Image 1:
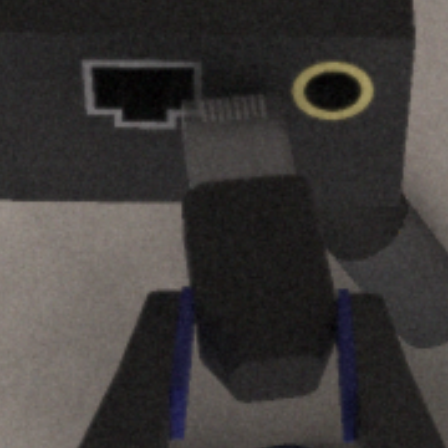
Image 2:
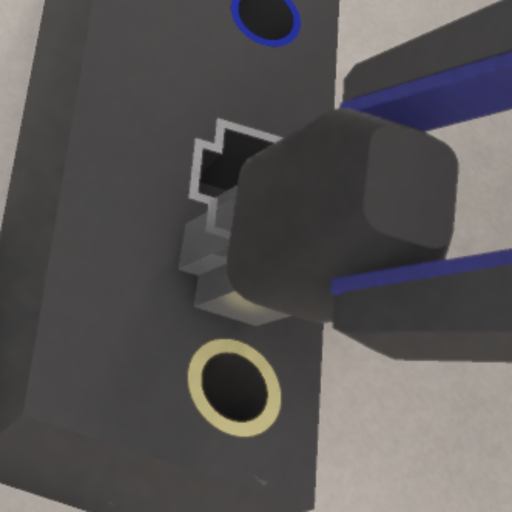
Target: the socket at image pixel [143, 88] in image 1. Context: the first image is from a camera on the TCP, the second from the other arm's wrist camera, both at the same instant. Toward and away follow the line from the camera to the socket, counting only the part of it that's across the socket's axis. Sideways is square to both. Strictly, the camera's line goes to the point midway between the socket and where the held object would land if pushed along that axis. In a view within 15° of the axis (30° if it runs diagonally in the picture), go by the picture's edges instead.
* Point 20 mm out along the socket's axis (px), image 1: (131, 216)
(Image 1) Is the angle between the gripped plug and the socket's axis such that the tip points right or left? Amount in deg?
8.7 degrees left
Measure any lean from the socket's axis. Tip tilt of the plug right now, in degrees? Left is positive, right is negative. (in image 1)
+8.7°
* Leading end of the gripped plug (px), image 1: (230, 114)
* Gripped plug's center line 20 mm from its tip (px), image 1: (253, 244)
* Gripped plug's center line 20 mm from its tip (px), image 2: (313, 227)
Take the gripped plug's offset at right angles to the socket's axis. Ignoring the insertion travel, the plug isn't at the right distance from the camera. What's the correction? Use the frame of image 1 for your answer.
Bring it closer to the camera.
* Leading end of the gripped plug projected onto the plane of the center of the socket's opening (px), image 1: (231, 102)
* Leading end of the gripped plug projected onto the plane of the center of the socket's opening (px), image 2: (224, 268)
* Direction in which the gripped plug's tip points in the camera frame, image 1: [-0.15, -0.66, 0.74]
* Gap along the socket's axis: 2.1 mm
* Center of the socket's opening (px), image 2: (251, 185)
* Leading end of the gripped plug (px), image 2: (231, 262)
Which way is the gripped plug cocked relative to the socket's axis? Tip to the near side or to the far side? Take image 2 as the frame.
Far side
